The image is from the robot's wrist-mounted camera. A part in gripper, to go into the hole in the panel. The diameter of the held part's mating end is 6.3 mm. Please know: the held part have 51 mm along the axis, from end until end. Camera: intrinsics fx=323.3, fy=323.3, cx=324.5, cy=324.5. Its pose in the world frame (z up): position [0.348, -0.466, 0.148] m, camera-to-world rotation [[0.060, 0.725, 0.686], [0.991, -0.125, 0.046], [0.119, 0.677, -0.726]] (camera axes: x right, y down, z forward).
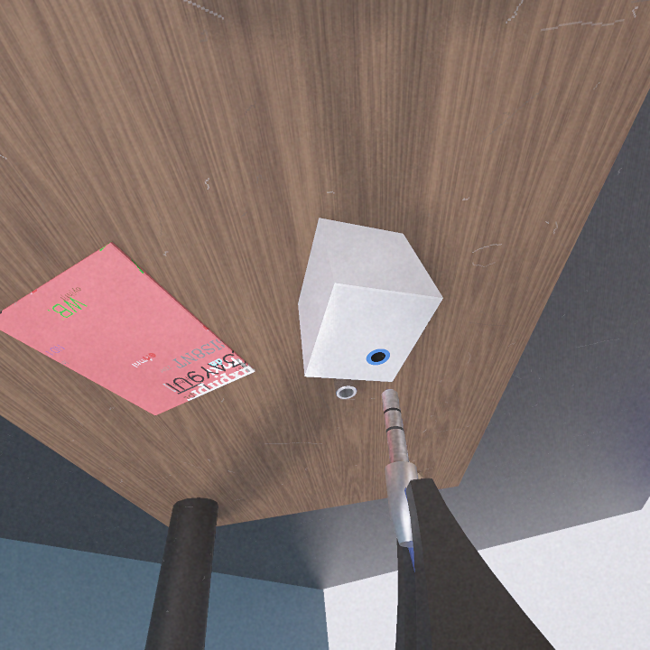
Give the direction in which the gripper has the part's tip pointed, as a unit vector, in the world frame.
[0.01, 0.14, -0.99]
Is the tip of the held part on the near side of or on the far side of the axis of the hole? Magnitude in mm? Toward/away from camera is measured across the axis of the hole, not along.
4 mm to the near side
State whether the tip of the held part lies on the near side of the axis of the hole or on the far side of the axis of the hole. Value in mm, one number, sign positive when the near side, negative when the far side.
+4
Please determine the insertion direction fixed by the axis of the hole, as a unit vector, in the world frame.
[0.00, 0.00, -1.00]
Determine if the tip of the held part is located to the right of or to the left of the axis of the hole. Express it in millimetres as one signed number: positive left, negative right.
0
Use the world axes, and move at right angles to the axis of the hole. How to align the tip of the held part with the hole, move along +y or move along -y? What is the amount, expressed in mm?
1 mm +y
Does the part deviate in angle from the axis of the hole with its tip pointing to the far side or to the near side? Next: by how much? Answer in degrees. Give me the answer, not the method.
3° to the far side
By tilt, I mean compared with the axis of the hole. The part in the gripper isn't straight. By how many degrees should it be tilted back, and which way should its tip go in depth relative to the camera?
3°, tip toward the camera
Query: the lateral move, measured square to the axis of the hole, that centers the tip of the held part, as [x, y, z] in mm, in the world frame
[3.6, 0.9, 0.0]
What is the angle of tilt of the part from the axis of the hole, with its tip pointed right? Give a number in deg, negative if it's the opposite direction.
+8
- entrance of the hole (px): (378, 357)
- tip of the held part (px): (389, 392)
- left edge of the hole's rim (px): (370, 359)
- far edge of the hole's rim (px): (379, 361)
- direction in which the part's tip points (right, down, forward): [0.03, -0.68, 0.73]
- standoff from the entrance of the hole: 22 mm
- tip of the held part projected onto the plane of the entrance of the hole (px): (376, 352)
